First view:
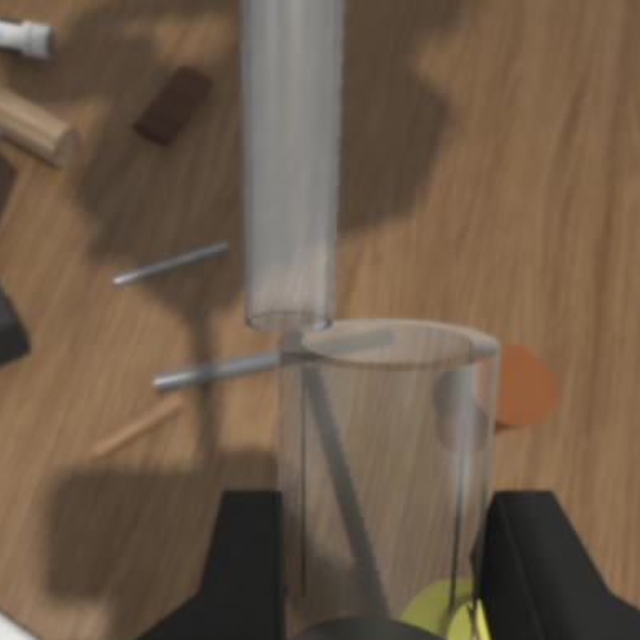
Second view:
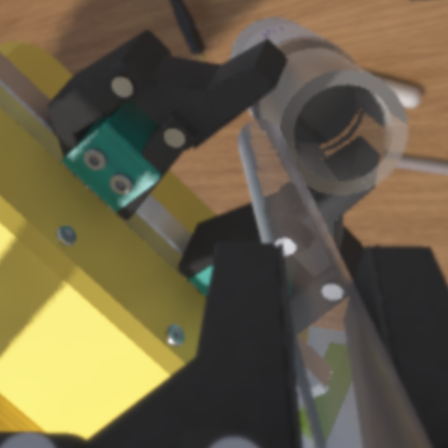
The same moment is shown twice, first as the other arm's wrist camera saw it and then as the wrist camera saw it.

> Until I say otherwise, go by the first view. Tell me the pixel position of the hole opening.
[385, 341]

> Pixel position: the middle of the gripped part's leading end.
[288, 322]

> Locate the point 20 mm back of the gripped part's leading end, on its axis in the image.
[291, 70]

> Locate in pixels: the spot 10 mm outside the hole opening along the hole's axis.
[389, 243]

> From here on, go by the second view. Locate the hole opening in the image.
[343, 133]

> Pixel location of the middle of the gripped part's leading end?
[260, 140]

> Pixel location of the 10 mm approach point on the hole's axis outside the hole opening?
[356, 146]

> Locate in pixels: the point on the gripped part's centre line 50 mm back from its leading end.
[302, 258]

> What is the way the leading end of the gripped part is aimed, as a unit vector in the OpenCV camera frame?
[0.02, -0.27, 0.96]

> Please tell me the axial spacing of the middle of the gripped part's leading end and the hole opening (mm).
5 mm

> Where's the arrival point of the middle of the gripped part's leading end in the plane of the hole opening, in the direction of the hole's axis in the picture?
[257, 135]

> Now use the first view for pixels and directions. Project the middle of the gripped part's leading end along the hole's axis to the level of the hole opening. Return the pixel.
[289, 372]

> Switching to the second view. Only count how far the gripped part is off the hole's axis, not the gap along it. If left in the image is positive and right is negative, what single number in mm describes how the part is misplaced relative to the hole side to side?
+15 mm

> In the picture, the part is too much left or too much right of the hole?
Too much left

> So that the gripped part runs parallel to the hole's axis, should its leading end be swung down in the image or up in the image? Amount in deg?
down, 2°

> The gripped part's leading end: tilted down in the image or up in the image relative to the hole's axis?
up

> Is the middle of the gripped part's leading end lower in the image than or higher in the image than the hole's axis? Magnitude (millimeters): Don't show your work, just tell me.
0 mm

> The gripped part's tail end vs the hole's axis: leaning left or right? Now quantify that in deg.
left, 1°

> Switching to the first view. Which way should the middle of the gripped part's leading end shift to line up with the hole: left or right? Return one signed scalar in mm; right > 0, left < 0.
9

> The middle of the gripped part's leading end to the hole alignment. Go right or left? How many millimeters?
right, 9 mm
